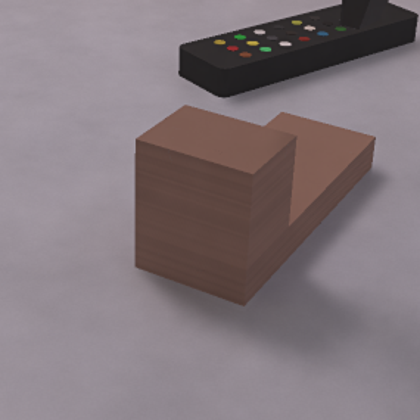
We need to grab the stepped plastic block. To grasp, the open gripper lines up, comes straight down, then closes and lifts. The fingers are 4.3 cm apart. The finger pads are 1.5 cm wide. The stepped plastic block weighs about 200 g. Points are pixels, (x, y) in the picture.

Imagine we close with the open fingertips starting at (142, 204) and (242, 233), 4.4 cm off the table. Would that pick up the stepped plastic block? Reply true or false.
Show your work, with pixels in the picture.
Way in: clear.
Between the pads: nothing. They close 0.8 cm to the side of it.
Answer: false
